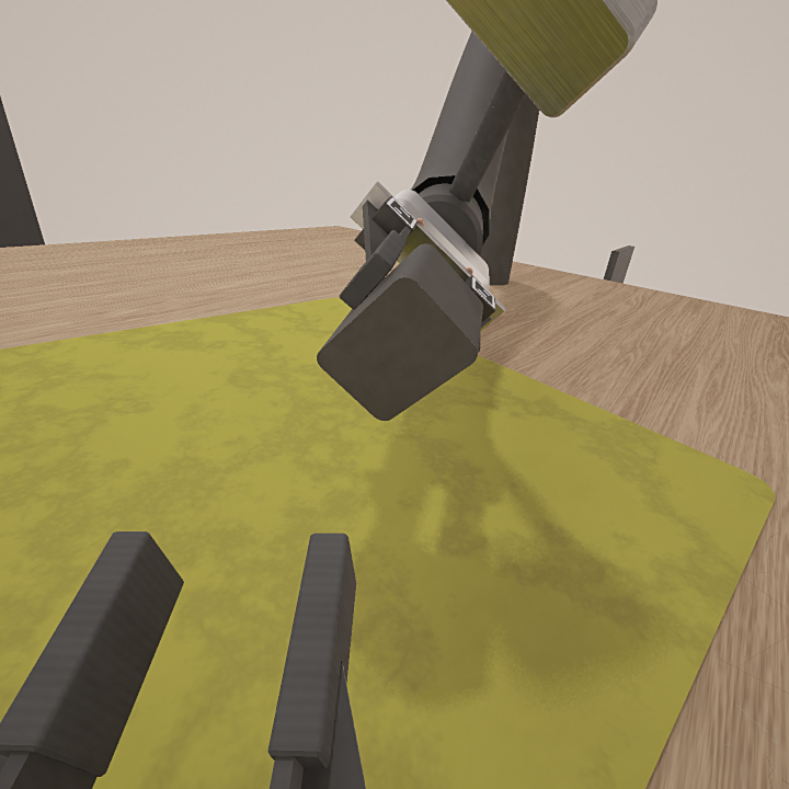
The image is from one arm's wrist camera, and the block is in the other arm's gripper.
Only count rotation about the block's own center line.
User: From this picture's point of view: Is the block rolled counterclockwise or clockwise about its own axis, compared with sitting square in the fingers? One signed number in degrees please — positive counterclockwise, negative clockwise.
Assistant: -4
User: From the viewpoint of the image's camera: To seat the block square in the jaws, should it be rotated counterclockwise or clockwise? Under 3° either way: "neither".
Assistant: counterclockwise
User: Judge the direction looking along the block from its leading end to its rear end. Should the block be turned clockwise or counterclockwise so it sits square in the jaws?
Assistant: counterclockwise
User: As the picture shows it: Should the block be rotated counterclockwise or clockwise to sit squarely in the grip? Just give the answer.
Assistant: counterclockwise
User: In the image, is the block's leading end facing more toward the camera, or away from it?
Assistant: toward
